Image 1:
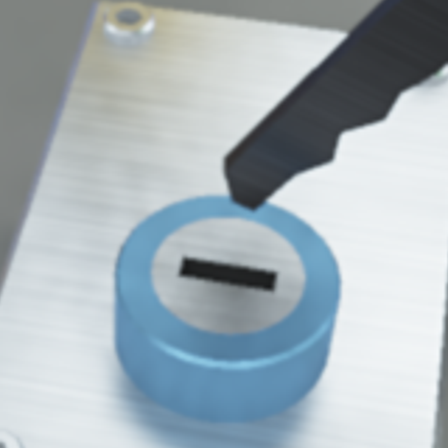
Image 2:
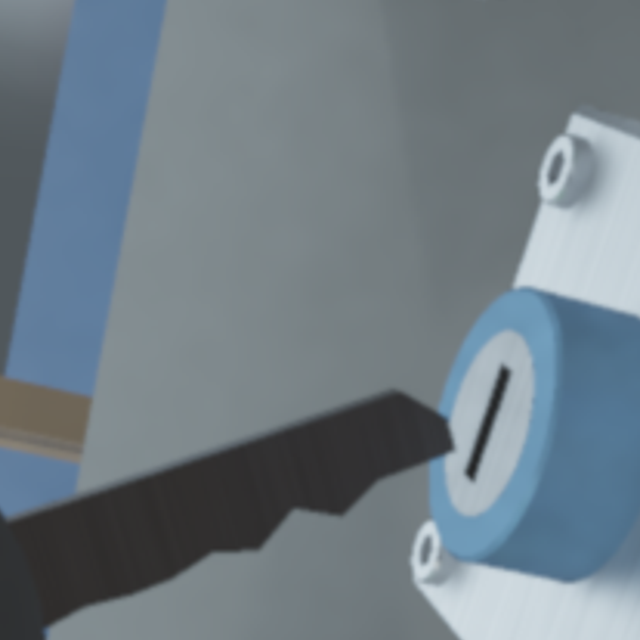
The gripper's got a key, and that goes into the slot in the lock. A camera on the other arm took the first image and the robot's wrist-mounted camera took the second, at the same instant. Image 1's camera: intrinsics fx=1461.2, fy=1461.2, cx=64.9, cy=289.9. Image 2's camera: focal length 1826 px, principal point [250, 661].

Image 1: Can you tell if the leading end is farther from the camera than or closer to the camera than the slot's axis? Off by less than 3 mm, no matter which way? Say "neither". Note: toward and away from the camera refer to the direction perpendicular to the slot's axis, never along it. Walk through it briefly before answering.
Image 1: leading end at [242, 199], slot at [227, 274]
Image 2: leading end at [448, 432], slot at [488, 423]
Let g be the gap along the axis, d the offset away from image 1's camera, and s the offset to the right in image 1
s ≈ 0.7 mm
In image 1 it looks 7.3 mm out along the axis: 0.65 g + 0.76 d = 7.3
In image 2 it looks 2.7 mm out along the axis: 0.91 g - 0.4 d + 0.05 s = 2.7
Solving: g = 5.2 mm, d = 5.2 mm
So: farther
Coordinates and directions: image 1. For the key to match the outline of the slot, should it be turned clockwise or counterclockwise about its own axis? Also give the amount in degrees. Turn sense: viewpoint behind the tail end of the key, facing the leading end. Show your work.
Across its leading end, its midline runs from [231, 194] to [254, 204]
Matched to the slot, that would run from [231, 192] to [254, 205]
So it's rolled about 10° counterclockwise
So: clockwise, 10°
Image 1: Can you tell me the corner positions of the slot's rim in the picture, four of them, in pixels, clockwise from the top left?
[182, 256], [278, 271], [274, 292], [177, 276]
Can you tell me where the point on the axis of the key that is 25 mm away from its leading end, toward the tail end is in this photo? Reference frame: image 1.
[414, 38]
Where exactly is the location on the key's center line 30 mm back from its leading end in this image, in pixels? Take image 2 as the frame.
[72, 559]
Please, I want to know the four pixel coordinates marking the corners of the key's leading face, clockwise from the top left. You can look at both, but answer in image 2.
[439, 414], [448, 417], [456, 451], [448, 447]
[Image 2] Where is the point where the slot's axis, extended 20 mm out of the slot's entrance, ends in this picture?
[252, 367]
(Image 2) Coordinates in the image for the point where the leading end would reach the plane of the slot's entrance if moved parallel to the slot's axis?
[509, 447]
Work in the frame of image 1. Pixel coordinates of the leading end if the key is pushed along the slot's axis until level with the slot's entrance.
[238, 235]
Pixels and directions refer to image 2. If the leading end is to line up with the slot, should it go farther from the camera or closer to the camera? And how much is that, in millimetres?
farther, 5.0 mm
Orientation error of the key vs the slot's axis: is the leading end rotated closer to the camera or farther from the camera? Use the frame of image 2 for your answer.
closer
